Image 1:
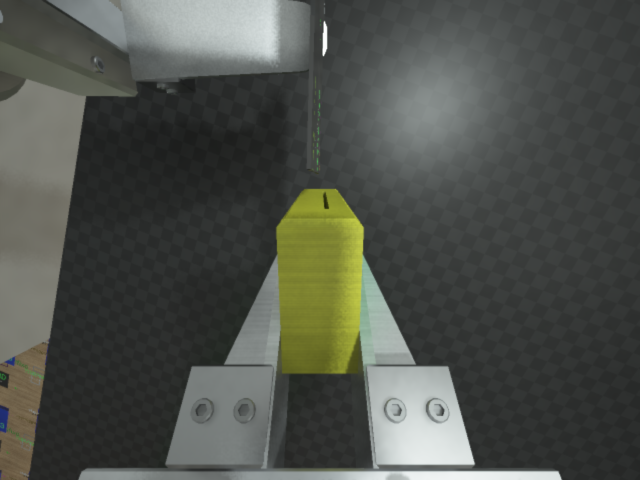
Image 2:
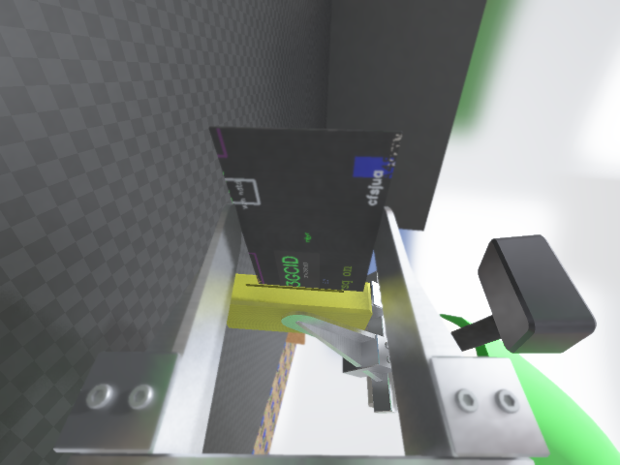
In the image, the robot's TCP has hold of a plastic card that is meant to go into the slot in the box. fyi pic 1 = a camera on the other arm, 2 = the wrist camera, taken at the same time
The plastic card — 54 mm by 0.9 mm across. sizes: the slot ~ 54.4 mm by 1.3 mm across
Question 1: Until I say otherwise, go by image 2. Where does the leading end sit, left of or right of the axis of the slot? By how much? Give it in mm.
9 mm right

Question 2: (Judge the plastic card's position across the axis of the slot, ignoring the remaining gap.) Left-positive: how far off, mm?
-9 mm

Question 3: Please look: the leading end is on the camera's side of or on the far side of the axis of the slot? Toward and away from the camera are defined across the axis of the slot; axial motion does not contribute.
camera's side

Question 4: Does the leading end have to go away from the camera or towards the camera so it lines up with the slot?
away

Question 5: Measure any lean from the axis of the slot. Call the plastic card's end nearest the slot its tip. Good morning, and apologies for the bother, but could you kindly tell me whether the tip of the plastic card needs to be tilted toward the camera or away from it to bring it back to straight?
Away

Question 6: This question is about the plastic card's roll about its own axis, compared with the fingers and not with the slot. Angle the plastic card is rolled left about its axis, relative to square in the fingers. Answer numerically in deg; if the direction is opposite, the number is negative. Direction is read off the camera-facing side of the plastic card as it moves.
+5

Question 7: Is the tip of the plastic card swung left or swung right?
It's swung right.

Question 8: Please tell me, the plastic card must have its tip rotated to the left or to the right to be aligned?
To the left.
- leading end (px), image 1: [314, 172]
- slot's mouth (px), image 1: [325, 197]
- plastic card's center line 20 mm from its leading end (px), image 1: [316, 104]
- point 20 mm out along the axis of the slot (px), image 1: [325, 138]
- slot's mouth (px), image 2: [294, 288]
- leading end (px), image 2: [310, 287]
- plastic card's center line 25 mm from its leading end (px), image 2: [308, 258]
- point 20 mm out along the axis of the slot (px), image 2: [293, 268]
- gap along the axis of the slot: 9 mm
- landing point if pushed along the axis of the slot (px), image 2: [309, 295]
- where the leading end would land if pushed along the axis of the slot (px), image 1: [314, 200]

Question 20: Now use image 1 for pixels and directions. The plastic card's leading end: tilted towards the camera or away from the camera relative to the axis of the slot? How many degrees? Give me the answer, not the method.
3° towards
